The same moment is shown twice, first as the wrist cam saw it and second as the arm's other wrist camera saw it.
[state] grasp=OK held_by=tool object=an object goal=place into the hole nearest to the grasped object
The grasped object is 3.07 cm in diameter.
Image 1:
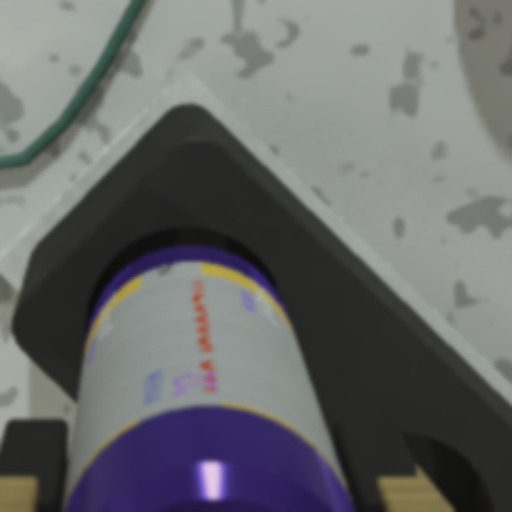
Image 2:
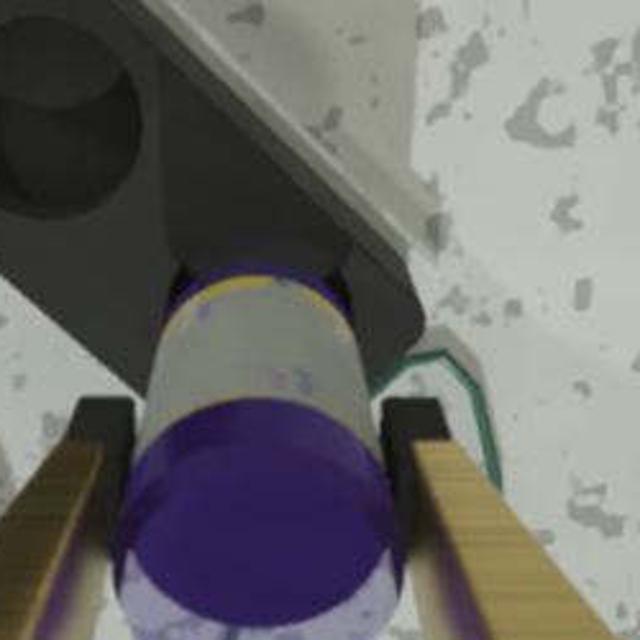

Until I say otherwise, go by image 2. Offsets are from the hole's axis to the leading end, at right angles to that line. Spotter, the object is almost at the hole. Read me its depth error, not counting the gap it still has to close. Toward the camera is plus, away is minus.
-1.3 mm
